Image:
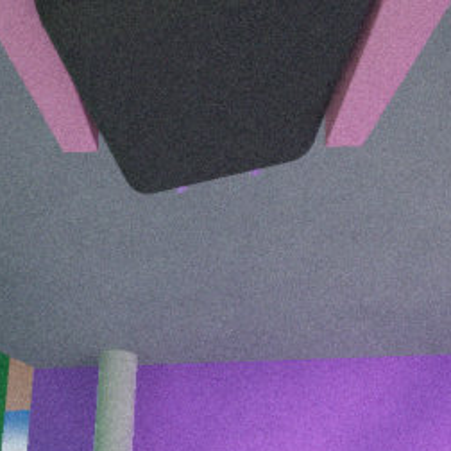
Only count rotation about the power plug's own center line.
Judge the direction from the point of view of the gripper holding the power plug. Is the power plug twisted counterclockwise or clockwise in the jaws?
Counterclockwise
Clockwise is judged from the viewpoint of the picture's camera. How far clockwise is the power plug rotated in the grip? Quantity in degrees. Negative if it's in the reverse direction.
-10
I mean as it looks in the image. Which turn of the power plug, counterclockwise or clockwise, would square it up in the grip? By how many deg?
Clockwise, 10°
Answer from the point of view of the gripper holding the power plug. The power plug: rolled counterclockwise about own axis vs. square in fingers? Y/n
Yes
